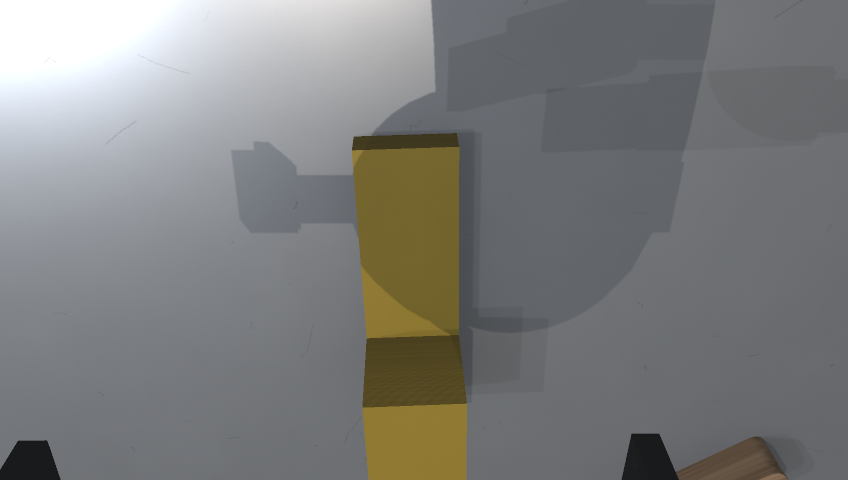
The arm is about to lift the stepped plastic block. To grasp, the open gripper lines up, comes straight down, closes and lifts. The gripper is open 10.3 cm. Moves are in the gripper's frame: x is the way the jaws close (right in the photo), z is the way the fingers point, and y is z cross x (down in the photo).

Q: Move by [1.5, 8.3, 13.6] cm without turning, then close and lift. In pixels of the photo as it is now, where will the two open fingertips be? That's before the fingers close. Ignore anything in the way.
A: [285, 357] and [538, 355]

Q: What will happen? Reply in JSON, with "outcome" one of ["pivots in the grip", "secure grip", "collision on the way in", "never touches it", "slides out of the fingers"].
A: {"outcome": "secure grip"}

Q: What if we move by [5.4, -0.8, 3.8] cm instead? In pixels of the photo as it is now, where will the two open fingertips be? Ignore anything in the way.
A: [368, 320] and [814, 317]

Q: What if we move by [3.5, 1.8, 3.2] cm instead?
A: [286, 424] and [718, 420]

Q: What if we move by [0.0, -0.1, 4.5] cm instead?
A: [138, 327] and [572, 325]

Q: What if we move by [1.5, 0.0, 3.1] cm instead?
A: [187, 367] and [647, 363]

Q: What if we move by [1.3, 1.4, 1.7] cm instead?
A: [173, 461] and [649, 455]
